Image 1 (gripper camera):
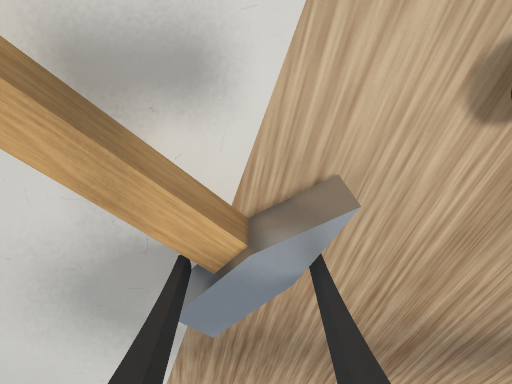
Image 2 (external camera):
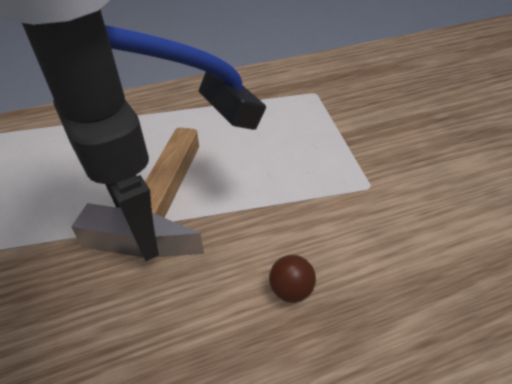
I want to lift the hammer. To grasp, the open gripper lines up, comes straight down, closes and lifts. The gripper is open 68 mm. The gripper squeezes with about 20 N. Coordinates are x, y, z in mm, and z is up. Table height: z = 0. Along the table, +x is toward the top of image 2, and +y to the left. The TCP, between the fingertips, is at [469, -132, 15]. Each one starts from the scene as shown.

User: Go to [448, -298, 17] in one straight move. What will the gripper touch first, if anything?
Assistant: The hammer

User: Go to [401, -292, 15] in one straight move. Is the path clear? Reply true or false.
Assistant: false

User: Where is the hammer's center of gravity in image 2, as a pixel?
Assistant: [133, 227]
